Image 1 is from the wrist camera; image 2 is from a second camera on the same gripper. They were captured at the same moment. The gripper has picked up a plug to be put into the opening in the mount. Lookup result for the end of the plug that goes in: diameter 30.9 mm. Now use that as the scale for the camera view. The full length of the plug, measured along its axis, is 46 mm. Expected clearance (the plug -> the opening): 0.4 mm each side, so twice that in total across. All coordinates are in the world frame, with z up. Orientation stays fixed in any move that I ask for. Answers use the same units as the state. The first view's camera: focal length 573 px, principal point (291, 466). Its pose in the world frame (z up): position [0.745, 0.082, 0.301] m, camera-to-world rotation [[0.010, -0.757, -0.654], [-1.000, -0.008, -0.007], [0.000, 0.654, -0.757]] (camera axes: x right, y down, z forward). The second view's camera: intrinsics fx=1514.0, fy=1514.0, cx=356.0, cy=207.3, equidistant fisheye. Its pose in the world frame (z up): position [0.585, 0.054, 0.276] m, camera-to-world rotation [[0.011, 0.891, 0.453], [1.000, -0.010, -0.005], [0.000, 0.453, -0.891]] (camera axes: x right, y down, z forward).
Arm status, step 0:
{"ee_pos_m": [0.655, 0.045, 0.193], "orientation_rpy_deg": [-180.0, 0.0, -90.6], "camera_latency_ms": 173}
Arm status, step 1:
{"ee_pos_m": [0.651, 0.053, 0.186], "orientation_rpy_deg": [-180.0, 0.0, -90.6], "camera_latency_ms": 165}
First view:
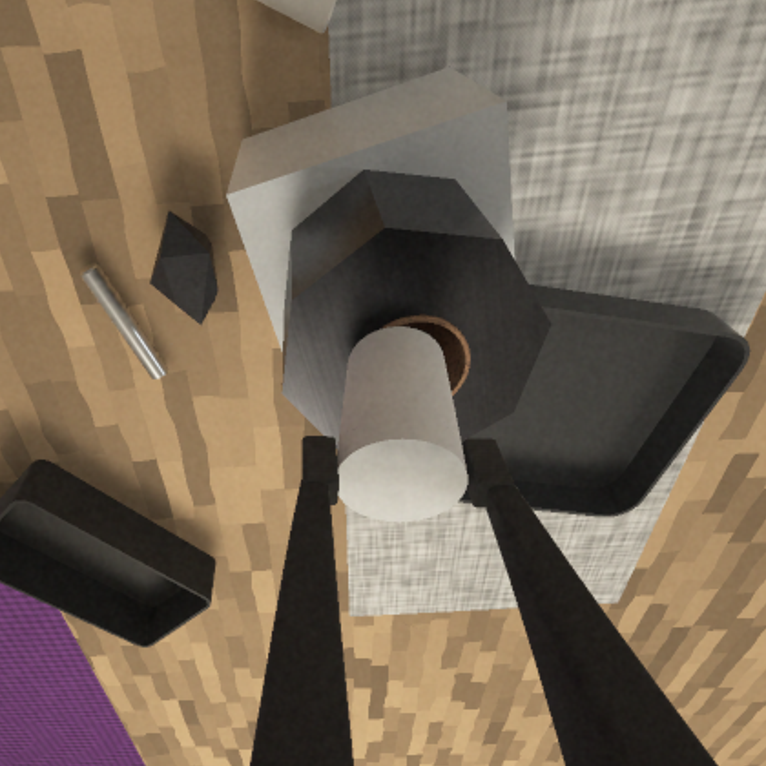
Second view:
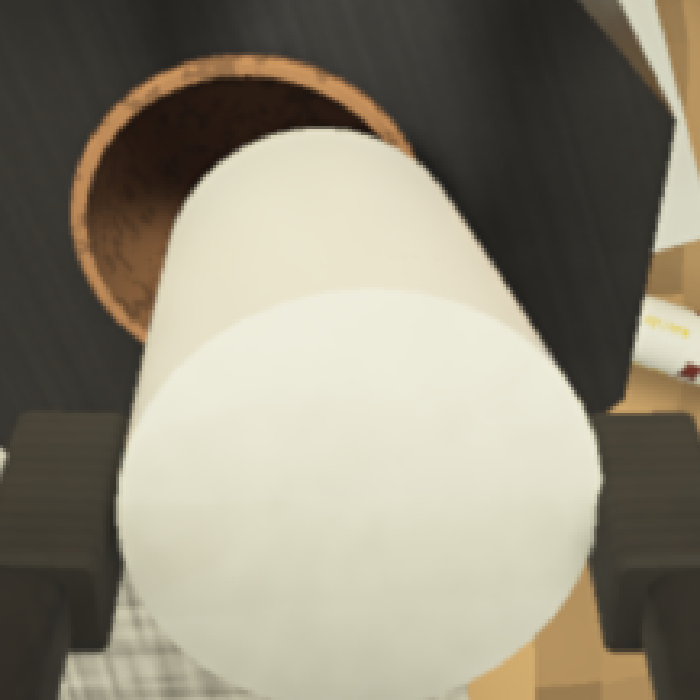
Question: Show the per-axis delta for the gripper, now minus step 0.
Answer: [-0.004, 0.008, -0.007]
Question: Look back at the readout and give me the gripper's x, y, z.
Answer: [0.651, 0.053, 0.186]
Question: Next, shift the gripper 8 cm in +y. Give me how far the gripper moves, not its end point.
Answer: [0.000, 0.080, 0.000]
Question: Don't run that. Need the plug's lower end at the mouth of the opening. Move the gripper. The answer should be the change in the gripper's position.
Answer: [-0.003, -0.007, -0.004]
